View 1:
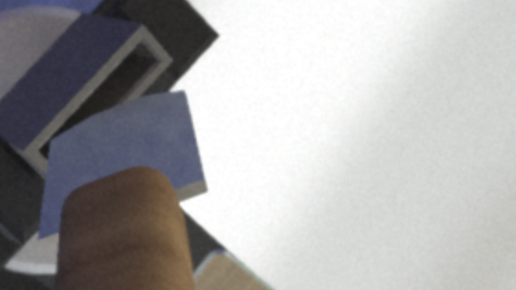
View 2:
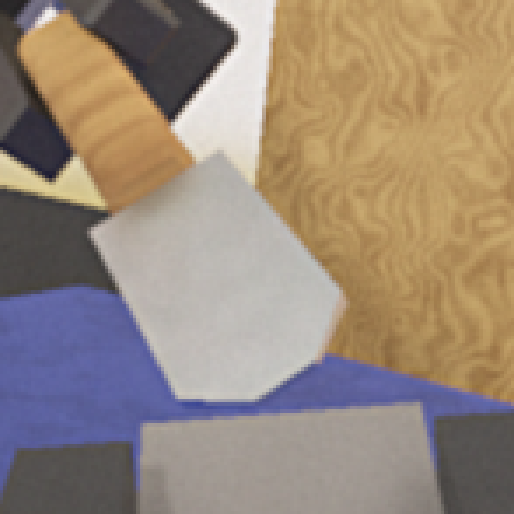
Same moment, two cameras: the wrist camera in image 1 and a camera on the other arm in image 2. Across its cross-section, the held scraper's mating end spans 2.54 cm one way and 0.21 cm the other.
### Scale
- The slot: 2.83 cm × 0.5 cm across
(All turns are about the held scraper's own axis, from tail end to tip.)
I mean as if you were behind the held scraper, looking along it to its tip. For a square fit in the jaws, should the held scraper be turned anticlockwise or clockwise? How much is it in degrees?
22 degrees clockwise
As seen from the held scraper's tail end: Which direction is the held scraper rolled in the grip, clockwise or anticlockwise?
anticlockwise
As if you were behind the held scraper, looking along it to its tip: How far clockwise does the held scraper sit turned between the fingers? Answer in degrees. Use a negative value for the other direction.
-22
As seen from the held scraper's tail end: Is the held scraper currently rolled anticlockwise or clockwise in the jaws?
anticlockwise
